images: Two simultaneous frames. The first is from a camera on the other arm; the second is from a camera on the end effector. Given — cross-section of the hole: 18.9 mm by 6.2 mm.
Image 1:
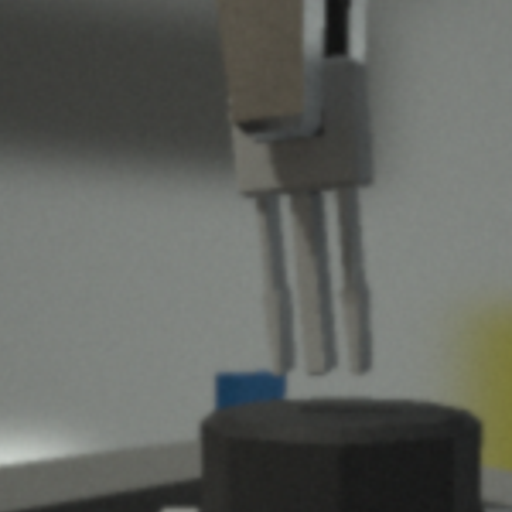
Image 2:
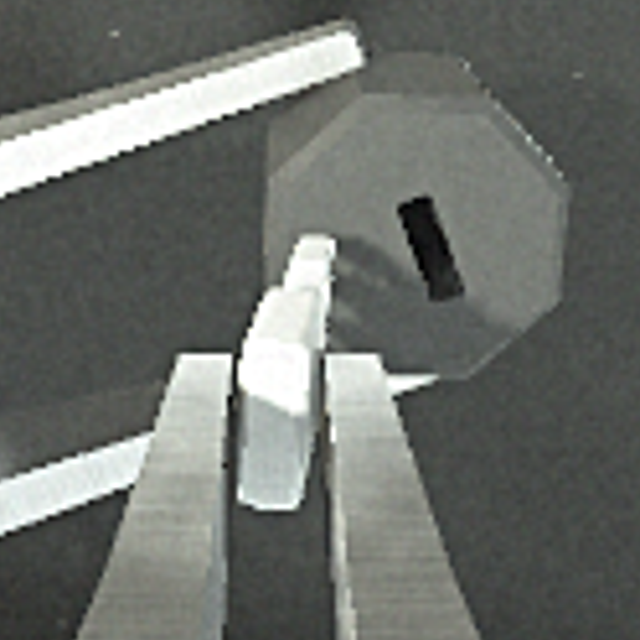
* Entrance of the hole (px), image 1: (348, 408)
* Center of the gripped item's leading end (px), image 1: (322, 372)
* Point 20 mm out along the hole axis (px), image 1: (348, 305)
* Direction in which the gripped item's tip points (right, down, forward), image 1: [0.08, 0.98, 0.19]
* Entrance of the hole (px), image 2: (431, 249)
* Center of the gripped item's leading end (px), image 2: (315, 285)
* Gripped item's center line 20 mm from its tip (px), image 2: (299, 334)
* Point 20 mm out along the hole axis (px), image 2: (449, 297)
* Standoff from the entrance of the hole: 8.5 mm
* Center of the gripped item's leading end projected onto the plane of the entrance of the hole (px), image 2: (312, 265)
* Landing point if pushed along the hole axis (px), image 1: (322, 422)
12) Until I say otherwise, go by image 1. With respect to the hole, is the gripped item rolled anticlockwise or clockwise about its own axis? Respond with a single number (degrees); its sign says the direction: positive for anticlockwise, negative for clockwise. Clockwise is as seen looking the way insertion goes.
-24
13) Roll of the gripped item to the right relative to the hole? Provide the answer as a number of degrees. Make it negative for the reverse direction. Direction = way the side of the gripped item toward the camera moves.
-24
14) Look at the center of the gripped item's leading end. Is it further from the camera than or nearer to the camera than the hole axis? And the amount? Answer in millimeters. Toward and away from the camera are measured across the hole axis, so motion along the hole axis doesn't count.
19.4 mm nearer
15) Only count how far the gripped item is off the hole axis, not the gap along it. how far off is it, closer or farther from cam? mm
closer, 19.4 mm
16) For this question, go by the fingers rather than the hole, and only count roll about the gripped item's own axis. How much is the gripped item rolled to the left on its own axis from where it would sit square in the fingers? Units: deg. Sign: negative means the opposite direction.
4
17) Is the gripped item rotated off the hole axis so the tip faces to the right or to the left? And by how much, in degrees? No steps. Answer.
5 deg right
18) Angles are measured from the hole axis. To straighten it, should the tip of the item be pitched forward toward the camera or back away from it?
The tip should be pitched forward toward the camera.
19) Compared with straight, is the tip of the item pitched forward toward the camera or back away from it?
The tip is pitched back away from the camera.
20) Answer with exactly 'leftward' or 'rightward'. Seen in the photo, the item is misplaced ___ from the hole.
leftward
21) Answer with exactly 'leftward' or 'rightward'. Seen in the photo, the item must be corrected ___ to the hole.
rightward
